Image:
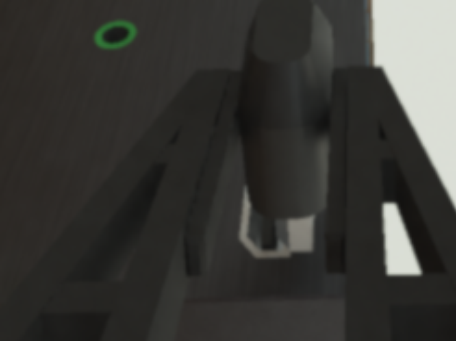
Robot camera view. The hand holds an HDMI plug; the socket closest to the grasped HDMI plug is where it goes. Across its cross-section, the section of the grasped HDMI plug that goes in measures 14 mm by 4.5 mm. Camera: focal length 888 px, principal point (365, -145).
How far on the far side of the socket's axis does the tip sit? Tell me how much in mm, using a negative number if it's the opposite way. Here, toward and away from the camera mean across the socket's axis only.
-4.4

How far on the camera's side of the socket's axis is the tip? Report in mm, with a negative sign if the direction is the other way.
4.4

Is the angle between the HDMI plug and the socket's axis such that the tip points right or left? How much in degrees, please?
0.4 degrees left

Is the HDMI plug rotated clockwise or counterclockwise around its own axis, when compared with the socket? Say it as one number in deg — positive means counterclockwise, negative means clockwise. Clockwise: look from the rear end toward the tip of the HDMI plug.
0.0

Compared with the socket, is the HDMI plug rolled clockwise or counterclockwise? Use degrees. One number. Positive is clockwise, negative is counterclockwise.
0.0

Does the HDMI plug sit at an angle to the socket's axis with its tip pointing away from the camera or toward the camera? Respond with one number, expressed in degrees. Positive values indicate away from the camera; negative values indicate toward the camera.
-1.2
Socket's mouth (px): (268, 204)
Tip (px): (296, 205)
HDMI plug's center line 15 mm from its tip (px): (290, 120)
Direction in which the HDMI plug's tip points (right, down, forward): [0.01, 0.87, 0.49]
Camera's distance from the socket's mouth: 13.0 cm
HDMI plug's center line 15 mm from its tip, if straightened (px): (290, 122)
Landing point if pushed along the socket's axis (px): (298, 228)
